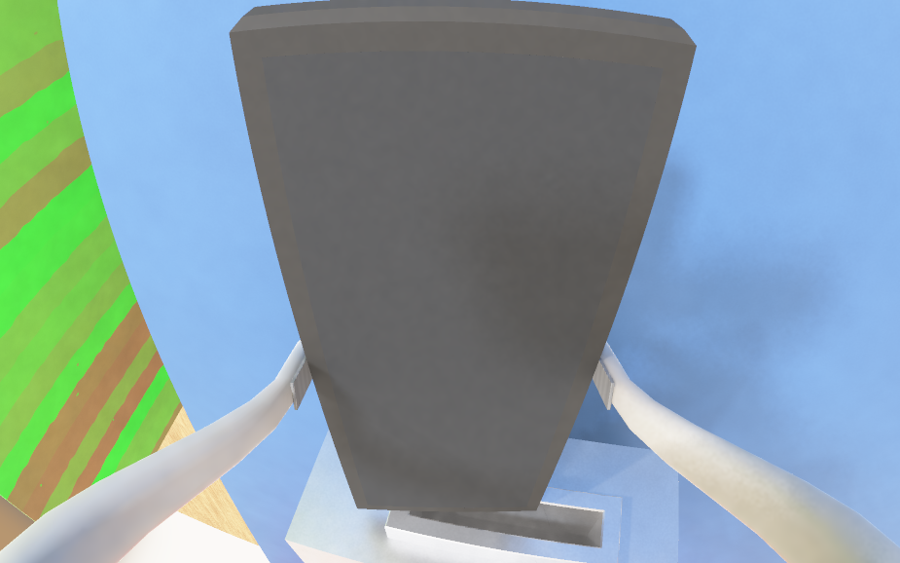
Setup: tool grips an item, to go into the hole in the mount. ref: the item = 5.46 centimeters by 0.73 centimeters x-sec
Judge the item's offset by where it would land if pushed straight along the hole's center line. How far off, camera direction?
1.5 mm too far from the camera.

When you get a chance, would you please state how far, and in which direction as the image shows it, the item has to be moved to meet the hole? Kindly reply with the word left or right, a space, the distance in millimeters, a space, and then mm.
right 19.1 mm

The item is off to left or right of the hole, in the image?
Left

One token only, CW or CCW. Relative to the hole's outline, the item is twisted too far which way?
CCW

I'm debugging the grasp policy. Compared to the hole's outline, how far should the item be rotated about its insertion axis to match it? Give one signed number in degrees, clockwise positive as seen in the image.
12°

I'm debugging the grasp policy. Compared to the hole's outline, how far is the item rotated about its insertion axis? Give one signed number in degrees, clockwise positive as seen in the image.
-12°
